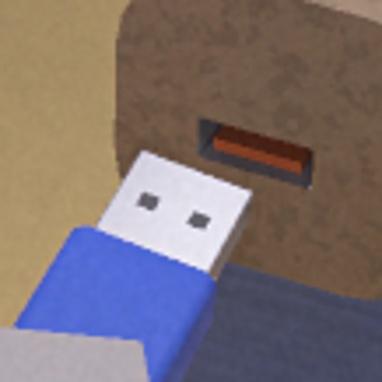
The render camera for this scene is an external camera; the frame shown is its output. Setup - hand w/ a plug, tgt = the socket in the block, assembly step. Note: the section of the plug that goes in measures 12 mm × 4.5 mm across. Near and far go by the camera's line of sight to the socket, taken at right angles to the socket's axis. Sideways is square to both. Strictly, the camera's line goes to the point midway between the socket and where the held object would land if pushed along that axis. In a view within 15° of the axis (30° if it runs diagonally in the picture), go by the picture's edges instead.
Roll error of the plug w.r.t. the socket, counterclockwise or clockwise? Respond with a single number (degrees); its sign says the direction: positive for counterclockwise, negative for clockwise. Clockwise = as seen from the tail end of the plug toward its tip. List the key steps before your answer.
Across its tip, its midline runs from (140, 162) to (252, 205)
Matched to the socket, that would run from (140, 167) to (252, 200)
So it's rolled about 7° clockwise
Final answer: -7

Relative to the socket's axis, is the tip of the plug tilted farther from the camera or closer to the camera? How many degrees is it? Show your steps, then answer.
If it were straight, the plug would be seen about 44° from end-on
It's seen about 54° from end-on
Its tail end leans 54 - 44 = 10° farther from the camera, so its tip points closer to the camera
Final answer: closer, 10 deg

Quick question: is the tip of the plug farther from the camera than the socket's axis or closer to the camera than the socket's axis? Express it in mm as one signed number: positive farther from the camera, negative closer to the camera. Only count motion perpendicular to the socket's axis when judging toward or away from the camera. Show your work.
Tip at (196, 184), socket at (254, 153)
Gap along the axis ≈ 9.5 mm
Pushed straight in, it lands at (234, 131)
Its miss has a component of 6.1 px closer to the camera
Scale that way ≈ 7.32 px/mm
Offset = 6.1 / 7.32 = 0.8 mm
Final answer: -0.8

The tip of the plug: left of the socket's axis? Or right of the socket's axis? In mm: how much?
left, 3.0 mm

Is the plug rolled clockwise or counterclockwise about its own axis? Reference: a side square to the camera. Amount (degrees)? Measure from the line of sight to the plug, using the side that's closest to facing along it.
counterclockwise, 14 deg

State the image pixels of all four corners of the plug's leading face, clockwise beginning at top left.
(141, 148), (254, 191), (250, 219), (138, 177)

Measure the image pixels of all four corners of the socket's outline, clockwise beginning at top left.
(198, 116), (314, 149), (311, 190), (196, 156)

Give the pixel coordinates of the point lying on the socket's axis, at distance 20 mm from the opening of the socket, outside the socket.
(173, 269)

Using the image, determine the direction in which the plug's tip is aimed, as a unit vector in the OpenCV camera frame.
[0.32, -0.65, 0.69]

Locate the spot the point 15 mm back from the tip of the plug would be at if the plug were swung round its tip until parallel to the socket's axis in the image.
(130, 274)
